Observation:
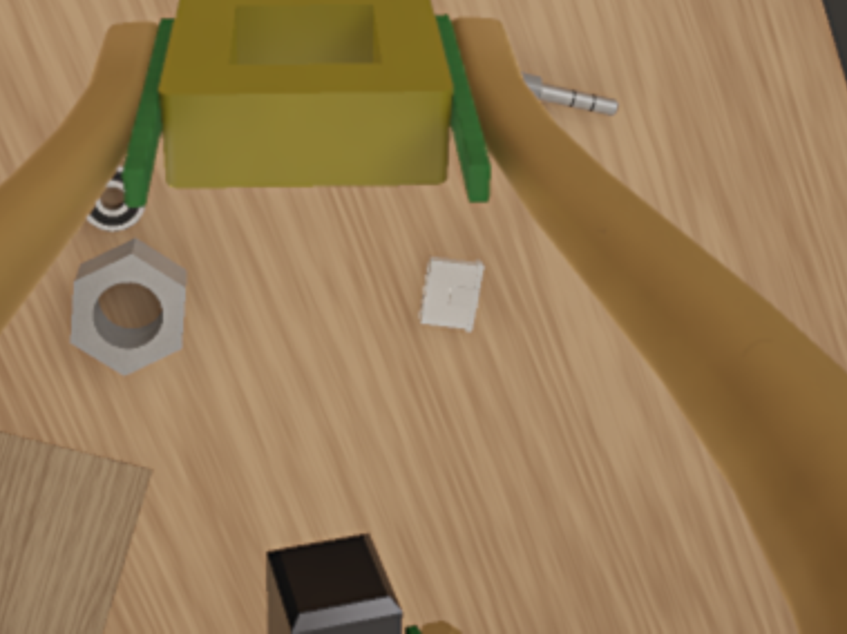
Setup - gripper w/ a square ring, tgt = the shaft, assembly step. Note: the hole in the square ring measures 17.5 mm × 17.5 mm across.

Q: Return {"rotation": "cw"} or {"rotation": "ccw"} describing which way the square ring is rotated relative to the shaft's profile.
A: {"rotation": "cw"}
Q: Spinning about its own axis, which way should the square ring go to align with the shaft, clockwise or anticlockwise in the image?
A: It should go anticlockwise.
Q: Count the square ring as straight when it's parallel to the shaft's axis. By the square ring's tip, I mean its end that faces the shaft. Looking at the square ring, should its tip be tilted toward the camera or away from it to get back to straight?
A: toward
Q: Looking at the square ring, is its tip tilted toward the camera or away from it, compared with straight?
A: away
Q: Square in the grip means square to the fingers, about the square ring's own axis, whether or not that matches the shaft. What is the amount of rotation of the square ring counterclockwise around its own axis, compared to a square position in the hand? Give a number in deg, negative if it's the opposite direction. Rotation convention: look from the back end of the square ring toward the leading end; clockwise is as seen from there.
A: 0
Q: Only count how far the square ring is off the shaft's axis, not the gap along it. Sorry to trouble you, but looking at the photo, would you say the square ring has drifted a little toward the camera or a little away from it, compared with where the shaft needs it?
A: away
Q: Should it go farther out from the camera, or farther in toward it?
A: Farther in toward the camera, 2.6 mm.
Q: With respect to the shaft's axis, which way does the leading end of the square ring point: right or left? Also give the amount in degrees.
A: 1° right
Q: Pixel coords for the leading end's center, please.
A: [306, 121]
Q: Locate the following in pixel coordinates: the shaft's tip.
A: [332, 572]
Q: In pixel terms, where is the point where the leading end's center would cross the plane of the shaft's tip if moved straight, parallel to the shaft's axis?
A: [304, 559]
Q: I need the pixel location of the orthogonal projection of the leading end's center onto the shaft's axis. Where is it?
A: [338, 130]
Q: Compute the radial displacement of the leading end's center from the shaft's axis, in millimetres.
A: 4.8
